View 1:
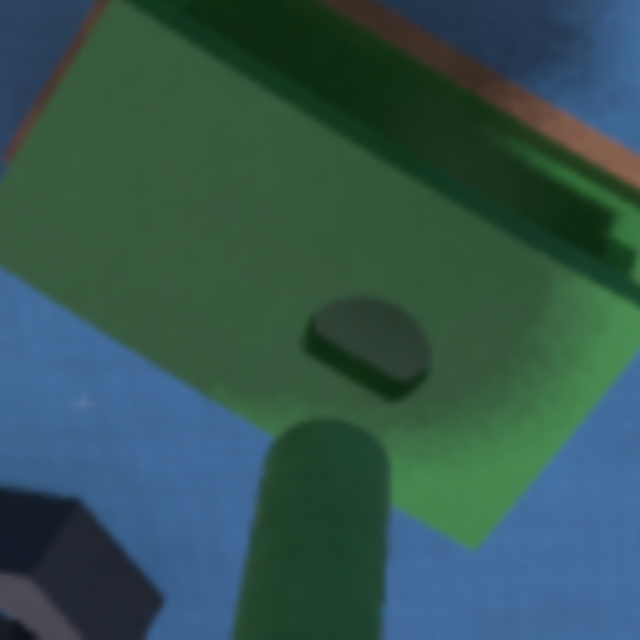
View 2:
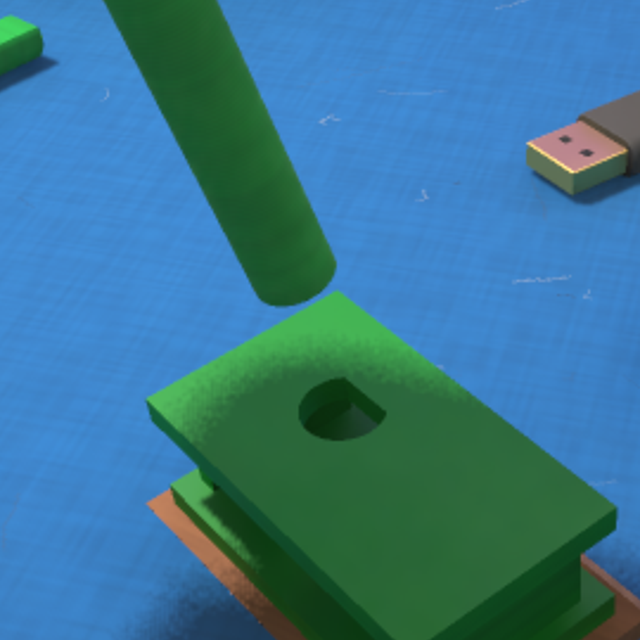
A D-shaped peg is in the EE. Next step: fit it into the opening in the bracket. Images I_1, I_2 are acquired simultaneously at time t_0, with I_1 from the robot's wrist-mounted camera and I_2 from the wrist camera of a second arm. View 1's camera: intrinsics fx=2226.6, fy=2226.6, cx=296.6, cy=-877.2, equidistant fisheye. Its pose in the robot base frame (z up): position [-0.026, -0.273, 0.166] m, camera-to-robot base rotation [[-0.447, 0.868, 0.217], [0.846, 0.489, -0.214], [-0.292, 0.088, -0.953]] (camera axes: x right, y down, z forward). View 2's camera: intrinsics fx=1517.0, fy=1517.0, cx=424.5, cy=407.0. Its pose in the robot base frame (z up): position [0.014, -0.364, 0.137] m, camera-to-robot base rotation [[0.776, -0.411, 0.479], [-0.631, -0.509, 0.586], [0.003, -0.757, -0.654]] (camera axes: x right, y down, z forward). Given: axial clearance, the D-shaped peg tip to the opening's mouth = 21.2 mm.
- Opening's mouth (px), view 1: (366, 351)
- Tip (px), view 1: (327, 471)
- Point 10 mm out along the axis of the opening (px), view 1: (338, 415)
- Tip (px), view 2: (296, 277)
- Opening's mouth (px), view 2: (343, 408)
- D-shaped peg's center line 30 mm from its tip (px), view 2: (184, 48)
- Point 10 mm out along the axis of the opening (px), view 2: (333, 344)
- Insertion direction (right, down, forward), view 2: [0.07, 0.71, 0.70]
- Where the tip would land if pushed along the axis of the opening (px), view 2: (320, 418)
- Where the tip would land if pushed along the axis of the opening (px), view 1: (389, 330)
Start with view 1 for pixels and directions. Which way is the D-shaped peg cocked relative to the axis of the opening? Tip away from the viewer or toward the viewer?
Away
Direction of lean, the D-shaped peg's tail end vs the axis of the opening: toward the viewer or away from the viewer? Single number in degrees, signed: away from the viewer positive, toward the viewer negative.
-10
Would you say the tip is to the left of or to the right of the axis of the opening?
Right
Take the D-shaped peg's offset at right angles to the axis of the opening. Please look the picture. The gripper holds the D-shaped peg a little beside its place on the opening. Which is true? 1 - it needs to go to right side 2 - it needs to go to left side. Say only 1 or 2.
2
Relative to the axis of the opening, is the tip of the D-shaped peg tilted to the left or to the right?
Left
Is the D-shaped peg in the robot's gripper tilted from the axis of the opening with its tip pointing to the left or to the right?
Left
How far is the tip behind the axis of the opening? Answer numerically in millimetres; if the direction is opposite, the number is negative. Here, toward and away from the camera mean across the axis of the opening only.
-3
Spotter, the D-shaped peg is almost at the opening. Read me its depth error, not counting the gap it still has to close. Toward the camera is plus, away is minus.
+3 mm
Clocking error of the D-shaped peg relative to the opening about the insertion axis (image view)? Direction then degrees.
CCW 28 deg
